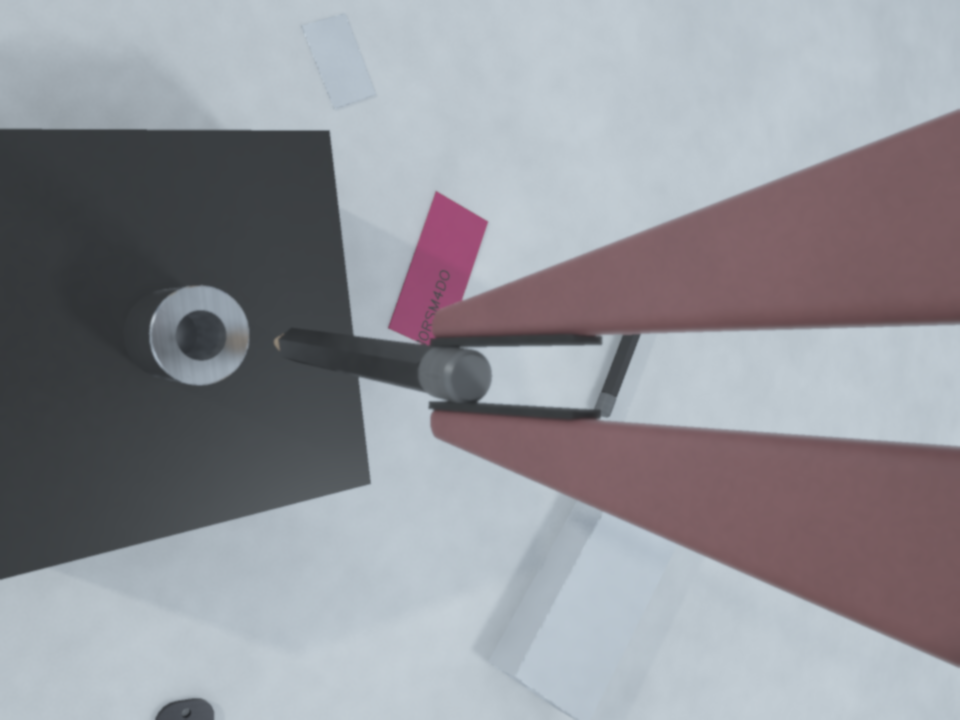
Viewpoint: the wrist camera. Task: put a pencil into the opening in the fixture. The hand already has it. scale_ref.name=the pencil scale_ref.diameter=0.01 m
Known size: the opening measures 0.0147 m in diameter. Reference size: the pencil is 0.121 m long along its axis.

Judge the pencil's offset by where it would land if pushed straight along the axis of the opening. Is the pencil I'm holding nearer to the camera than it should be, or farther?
It's farther than it should be.

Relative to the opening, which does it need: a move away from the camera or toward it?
toward

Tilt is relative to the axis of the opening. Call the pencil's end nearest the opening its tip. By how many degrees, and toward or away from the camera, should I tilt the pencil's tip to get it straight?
6 degrees, toward the camera.

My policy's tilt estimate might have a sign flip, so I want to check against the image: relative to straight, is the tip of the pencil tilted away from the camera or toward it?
The tip is tilted away from the camera.

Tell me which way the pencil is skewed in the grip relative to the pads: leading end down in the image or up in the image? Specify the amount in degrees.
Up, 4°

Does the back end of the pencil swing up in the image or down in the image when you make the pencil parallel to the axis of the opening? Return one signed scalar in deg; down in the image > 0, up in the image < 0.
-2
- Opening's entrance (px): [201, 335]
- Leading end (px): [274, 341]
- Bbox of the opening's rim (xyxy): [175, 309, 226, 360]
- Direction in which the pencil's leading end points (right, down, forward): [-0.49, -0.07, 0.87]
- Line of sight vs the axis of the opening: 17°
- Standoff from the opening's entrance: 2 mm
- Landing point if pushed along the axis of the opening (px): [271, 341]
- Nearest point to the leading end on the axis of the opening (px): [204, 335]
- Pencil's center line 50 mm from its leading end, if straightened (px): [350, 344]
